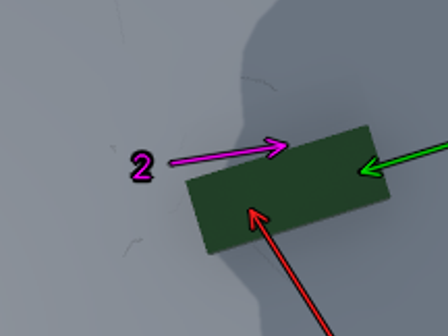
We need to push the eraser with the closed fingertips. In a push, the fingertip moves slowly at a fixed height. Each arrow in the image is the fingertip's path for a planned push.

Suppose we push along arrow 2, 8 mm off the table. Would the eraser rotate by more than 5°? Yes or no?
No
